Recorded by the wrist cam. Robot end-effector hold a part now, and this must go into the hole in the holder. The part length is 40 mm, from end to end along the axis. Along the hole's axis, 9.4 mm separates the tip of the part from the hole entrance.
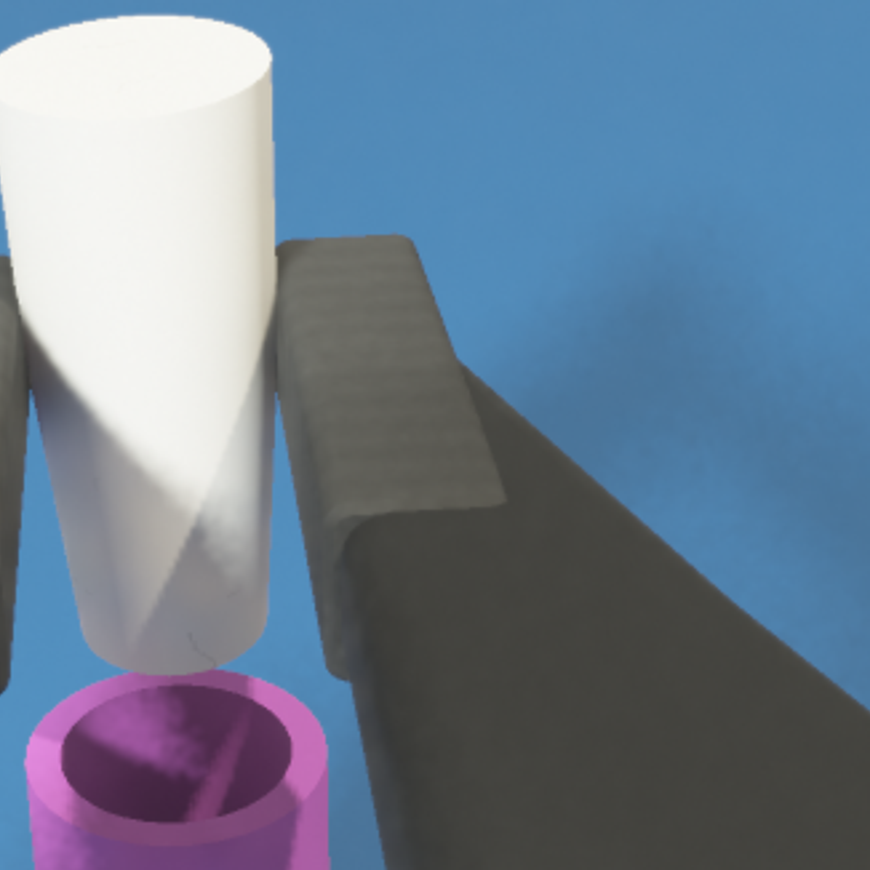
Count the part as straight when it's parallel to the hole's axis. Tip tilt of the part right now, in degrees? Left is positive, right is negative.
-2°
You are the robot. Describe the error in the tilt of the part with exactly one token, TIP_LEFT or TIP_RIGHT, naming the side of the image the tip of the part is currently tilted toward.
TIP_RIGHT
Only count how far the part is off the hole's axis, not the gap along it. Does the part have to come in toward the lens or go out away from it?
in
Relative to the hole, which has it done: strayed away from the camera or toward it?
away
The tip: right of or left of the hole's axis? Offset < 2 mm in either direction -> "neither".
neither
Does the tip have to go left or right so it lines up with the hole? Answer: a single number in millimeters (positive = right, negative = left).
-0.3
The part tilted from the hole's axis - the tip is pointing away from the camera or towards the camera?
away
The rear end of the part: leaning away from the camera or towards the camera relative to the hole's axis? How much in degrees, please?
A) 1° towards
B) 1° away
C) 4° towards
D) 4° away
C
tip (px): (174, 617)
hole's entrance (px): (175, 750)
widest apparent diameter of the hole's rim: 232 px
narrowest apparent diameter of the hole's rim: 137 px
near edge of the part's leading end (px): (177, 675)
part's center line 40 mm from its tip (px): (128, 69)
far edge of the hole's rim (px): (172, 685)
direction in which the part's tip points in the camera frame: [0.08, 0.88, 0.47]
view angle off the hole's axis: 55°
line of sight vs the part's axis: 54°
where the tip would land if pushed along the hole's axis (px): (179, 731)
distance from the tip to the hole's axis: 2.2 mm
